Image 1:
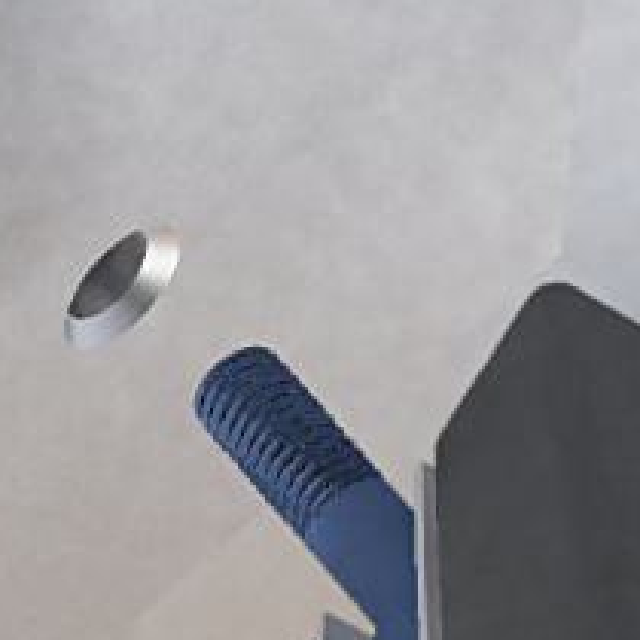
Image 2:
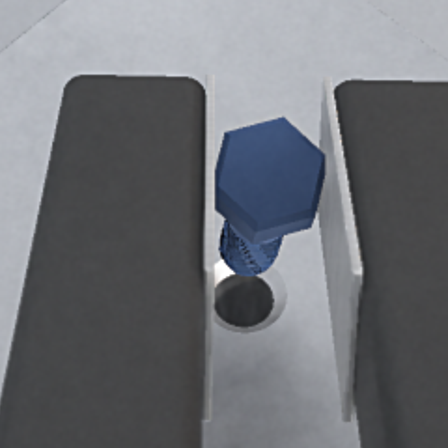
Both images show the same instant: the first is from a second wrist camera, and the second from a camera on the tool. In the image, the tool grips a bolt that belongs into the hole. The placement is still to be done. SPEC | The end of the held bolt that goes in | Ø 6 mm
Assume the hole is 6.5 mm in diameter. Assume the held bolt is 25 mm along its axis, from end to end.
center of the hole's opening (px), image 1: (122, 287)
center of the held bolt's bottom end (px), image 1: (235, 385)
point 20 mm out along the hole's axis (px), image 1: (365, 498)
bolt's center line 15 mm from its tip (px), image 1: (380, 552)
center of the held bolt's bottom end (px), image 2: (248, 248)
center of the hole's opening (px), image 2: (243, 293)
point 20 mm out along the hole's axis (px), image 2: (253, 193)
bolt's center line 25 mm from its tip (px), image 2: (270, 172)
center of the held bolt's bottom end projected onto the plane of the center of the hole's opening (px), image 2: (243, 293)
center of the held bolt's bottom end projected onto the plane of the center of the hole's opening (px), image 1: (122, 287)
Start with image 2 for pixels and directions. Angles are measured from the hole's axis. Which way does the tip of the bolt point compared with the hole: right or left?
Left
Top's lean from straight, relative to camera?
14.1° toward the camera.
